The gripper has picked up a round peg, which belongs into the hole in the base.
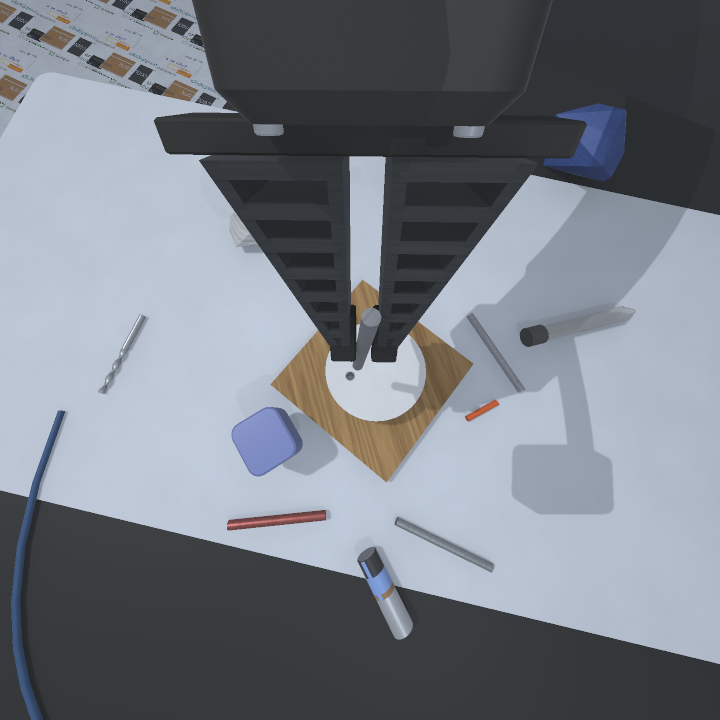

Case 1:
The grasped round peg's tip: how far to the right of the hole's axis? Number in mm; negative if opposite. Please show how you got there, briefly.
Lower end at (357, 365), hole at (350, 375)
Gap along the axis ≈ 43.8 mm
Pushed straight in, it lands at (356, 376)
Its miss has a component of 6.2 px to the right
Scale that way ≈ 1.47 px/mm
Offset = 6.2 / 1.47 = 4.2 mm
Final answer: 4.2
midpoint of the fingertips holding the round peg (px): (363, 355)
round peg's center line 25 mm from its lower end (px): (360, 354)
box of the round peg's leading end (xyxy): [352, 360, 363, 370]
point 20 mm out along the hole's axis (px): (350, 371)
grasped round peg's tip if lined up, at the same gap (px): (349, 364)
